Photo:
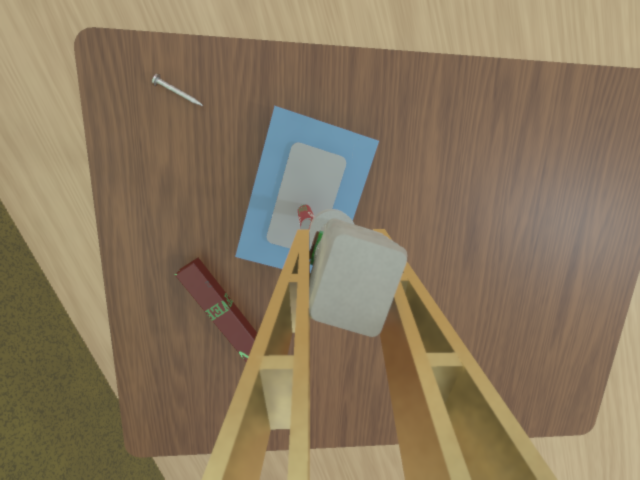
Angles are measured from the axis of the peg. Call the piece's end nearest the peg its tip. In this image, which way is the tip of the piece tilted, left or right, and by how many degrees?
Right, 4 degrees
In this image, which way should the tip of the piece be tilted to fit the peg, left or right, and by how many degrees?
Left, 4 degrees
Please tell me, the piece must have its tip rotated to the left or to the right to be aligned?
To the left.
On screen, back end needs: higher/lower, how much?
Lower, 5°
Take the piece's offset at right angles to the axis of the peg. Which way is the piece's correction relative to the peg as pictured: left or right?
Left
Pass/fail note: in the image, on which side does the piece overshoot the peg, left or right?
Right
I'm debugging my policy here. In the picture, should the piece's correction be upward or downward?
Downward
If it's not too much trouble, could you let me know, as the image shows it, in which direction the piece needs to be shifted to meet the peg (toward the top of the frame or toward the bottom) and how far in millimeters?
Toward the bottom of the frame, 1 mm
